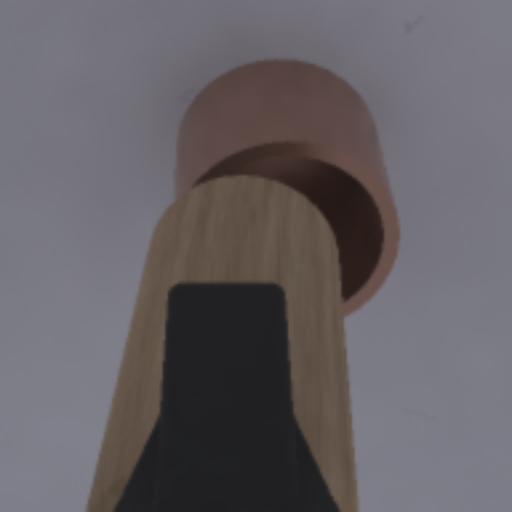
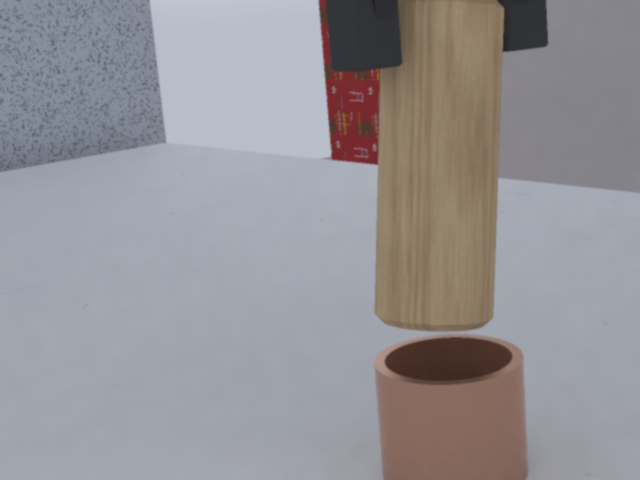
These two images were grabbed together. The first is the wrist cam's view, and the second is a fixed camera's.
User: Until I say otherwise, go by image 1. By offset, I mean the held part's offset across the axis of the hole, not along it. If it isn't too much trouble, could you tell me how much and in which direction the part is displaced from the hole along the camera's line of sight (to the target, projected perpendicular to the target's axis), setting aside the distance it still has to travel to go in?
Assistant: 1.4 mm toward the camera
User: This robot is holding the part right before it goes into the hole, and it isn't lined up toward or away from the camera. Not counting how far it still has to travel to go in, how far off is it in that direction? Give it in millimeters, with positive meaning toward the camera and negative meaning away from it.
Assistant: +1.4 mm
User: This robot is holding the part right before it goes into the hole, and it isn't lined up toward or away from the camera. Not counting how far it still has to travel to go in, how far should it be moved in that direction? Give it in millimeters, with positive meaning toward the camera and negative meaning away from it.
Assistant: -1.4 mm
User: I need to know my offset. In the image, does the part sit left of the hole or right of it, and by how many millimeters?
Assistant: Left of it, 5.3 mm
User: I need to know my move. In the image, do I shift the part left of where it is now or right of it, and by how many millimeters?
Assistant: Right of it, 5.3 mm
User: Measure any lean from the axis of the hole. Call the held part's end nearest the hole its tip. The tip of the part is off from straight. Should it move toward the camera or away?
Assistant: toward
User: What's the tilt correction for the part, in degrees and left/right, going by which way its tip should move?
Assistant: 2.8° left
